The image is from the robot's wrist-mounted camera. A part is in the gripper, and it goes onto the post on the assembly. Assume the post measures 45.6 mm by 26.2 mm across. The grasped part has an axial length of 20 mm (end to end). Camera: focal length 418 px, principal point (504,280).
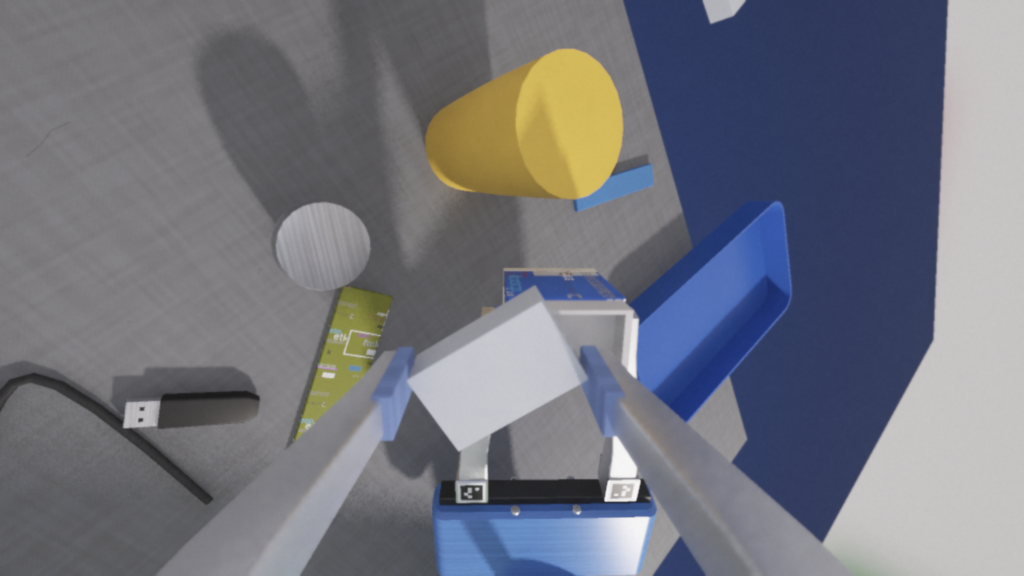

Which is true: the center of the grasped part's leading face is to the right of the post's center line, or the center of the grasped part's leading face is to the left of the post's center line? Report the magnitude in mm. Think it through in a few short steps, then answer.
Leading end at (497,354), post at (571,343)
Gap along the axis ≈ 4.2 mm
Pushed straight on, it lands at (497,349)
Its miss has a component of 73.2 px left
Scale that way ≈ 2.63 px/mm
Offset = 73.2 / 2.63 = 27.8 mm
Final answer: 27.8 mm left

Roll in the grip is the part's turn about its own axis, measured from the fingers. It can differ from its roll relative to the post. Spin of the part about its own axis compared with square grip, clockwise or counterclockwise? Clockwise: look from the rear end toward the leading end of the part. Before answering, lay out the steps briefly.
Across its leading end, its midline runs from (440,387) to (556,320)
Square in the fingers, that would run from (429,354) to (565,353)
So it's rolled about 31° counterclockwise
Final answer: Counterclockwise

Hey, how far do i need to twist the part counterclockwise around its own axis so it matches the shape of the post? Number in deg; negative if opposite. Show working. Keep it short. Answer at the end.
Across its leading end, its midline runs from (440,387) to (556,320)
Matched to the post, that would run from (429,354) to (565,354)
So it's rolled about 32° counterclockwise
Final answer: -32

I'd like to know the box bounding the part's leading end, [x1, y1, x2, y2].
[417, 285, 577, 418]

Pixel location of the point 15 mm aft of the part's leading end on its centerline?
(497,372)

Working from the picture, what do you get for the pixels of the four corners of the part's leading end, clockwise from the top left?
(417,354), (535,285), (577,353), (462,418)

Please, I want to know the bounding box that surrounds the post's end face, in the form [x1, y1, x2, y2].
[510, 310, 633, 375]

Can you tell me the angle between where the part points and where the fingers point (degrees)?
1

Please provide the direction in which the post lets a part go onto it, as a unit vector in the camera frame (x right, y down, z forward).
[-0.03, -0.24, 0.97]

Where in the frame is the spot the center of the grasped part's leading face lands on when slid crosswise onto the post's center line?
(573,347)
